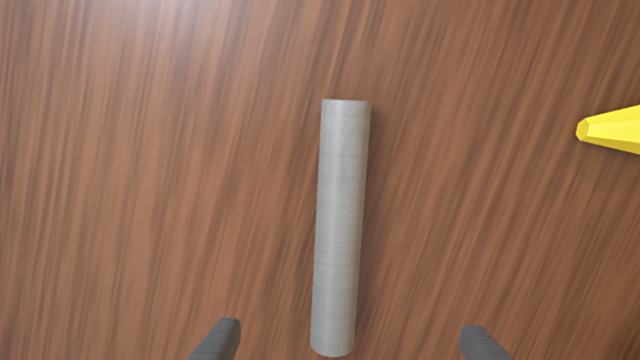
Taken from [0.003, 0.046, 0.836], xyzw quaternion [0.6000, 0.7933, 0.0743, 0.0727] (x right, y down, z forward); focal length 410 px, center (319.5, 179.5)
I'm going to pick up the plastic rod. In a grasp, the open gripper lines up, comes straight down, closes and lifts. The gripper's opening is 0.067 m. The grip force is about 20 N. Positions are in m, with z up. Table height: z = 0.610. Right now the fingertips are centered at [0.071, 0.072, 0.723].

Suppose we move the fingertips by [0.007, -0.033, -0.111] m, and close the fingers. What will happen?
A finger hits the plastic rod on the way in.

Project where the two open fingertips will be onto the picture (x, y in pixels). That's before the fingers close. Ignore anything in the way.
[224, 217] and [341, 220]

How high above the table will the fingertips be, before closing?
0.002 m
